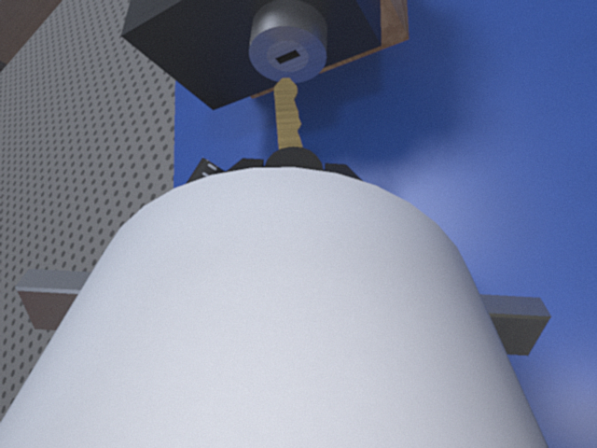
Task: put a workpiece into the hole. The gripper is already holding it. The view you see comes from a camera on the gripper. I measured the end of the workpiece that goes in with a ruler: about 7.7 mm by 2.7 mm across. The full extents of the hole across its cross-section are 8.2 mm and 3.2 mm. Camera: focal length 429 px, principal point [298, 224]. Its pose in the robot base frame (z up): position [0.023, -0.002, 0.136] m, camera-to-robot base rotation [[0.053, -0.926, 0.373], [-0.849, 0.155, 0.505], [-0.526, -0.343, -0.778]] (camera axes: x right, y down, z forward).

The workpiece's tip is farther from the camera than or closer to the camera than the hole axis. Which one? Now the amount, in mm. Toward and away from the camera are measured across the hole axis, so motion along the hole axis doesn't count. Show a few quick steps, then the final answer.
Tip at [285, 80], hole at [287, 57]
Gap along the axis ≈ 9.3 mm
Pushed straight in, it lands at [287, 57]
Its miss has a component of 0.2 px farther from the camera
Scale that way ≈ 2.24 px/mm
Offset = 0.2 / 2.24 = 0.1 mm
Final answer: Farther, 0.1 mm
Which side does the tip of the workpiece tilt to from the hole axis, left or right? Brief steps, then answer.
Tip at [285, 80]
20 mm back along its center line: [290, 139]
If it were straight, that would be at [281, 133]
The difference has a component of 9.9 px right
At about 3.27 px/mm, that's 9.9 / 3.27 = 3.0 mm
Its tail end leans asin(3.0 / 20) = 9° that way, so its tip points left
Final answer: Left
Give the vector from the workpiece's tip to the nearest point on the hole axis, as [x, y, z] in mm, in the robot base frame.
[0.0, -0.1, 0.0]
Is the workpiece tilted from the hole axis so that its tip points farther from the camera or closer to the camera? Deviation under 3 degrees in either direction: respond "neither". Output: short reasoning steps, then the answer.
If it were straight, the workpiece would be seen about 50° from end-on
It's seen about 62° from end-on
Its tail end leans 62 - 50 = 12° farther from the camera, so its tip points closer to the camera
Final answer: Closer
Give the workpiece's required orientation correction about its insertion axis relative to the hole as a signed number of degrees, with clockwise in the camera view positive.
-34°
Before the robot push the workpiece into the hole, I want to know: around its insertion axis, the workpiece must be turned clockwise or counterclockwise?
Counterclockwise
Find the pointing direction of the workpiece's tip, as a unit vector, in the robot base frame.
[0.97, 0.00, 0.25]
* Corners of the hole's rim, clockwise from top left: [274, 58], [295, 49], [300, 55], [280, 64]
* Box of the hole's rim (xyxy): [274, 49, 300, 64]
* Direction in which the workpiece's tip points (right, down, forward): [-0.08, -0.98, 0.17]
